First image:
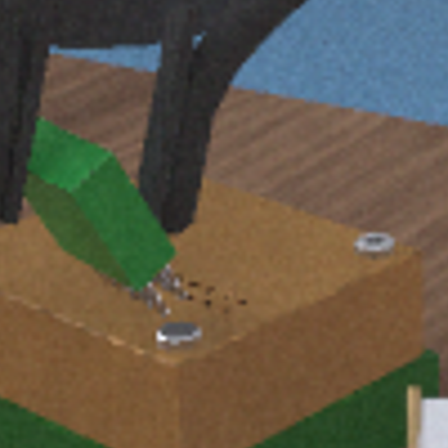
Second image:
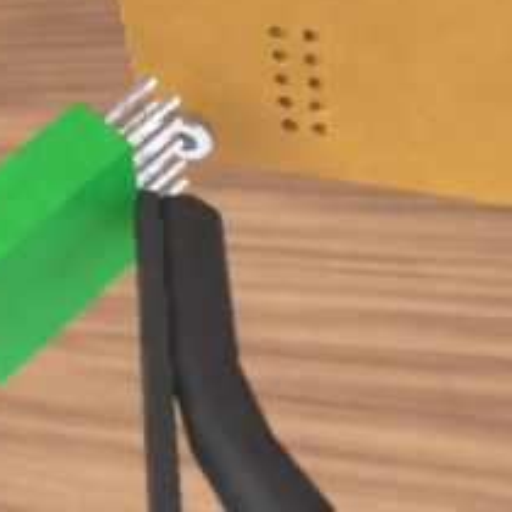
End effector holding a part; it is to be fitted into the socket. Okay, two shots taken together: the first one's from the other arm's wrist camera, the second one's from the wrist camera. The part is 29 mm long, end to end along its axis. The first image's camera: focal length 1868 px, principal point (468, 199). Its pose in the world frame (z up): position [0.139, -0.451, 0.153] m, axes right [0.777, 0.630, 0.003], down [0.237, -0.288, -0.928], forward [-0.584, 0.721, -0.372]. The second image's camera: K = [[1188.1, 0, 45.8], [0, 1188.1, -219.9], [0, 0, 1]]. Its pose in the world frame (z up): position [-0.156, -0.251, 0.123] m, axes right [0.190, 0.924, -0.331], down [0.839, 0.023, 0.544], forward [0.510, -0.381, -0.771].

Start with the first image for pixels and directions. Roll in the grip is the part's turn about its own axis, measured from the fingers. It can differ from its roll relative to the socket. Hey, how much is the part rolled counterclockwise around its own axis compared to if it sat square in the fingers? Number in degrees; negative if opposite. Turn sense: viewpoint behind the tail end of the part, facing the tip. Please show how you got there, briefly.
Across its tip, its midline runs from (133, 300) to (155, 277)
Square in the fingers, that would run from (131, 299) to (157, 278)
So it's rolled about 12° counterclockwise
So: 12
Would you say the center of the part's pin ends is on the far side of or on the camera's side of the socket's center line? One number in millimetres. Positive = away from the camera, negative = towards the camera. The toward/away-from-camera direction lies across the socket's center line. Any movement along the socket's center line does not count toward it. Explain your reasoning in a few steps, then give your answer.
The first image: tip at (144, 288), socket at (200, 293)
The second image: tip at (167, 130), socket at (299, 83)
Let g be the gap along the axis, d the offset away from the first image's camera, and s the offset to the right in the first image
s ≈ -8.3 mm
In the first image it looks 1.2 mm out along the axis: 0.91 g + 0.41 d + 0.01 s = 1.2
In the second image it looks 8.7 mm out along the axis: 0.74 g - 0.59 d + 0.31 s = 8.7
Solving: g = 6.4 mm, d = -11.1 mm
So: -11.1
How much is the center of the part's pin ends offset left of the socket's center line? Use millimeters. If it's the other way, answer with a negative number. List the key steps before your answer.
Tip at (144, 288), socket at (200, 293)
Gap along the axis ≈ 6.4 mm
Pushed straight in, it lands at (147, 328)
Its miss has a component of 55.5 px left
Scale that way ≈ 6.72 px/mm
Offset = 55.5 / 6.72 = 8.3 mm
So: 8.3
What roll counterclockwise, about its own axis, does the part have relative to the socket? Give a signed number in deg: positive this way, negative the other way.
-6
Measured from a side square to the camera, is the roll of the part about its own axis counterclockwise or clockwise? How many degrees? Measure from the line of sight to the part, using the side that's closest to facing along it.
counterclockwise, 18°
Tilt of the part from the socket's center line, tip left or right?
right
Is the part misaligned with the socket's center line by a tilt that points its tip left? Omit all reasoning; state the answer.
no
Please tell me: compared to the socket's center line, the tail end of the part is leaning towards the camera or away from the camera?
towards
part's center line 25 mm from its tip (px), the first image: (65, 173)
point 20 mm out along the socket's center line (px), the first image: (193, 172)
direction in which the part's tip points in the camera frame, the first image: [0.31, 0.67, 0.68]
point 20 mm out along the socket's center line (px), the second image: (264, 238)
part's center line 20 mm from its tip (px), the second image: (29, 248)
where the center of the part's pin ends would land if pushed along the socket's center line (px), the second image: (181, 87)
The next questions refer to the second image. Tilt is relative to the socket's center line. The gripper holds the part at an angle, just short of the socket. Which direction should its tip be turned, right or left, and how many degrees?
Left, 28 degrees
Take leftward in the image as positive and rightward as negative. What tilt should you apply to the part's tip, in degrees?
28°
